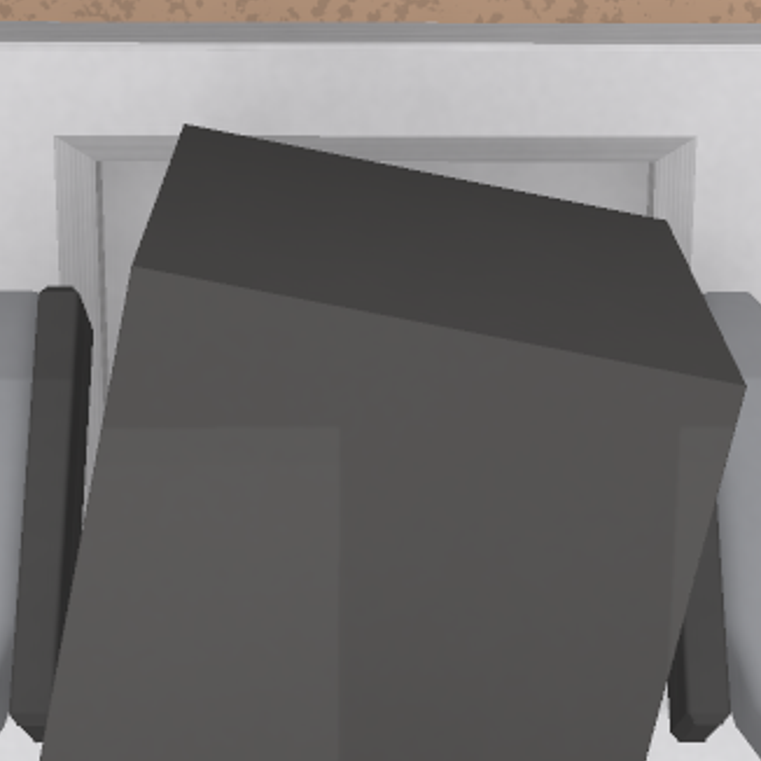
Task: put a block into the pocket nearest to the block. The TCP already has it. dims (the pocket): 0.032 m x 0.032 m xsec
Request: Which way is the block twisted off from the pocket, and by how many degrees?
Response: Clockwise, 12°

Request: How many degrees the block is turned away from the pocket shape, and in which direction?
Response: 12° clockwise

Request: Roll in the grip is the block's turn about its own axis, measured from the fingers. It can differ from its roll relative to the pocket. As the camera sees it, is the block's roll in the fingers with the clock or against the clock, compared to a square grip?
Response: with the clock

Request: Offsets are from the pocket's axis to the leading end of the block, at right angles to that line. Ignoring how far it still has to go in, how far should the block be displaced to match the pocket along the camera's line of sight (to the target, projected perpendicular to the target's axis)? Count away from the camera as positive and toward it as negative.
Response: +2 mm

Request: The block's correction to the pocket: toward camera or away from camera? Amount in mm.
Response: Away from camera, 2 mm.

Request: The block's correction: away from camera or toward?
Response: Away from the camera.
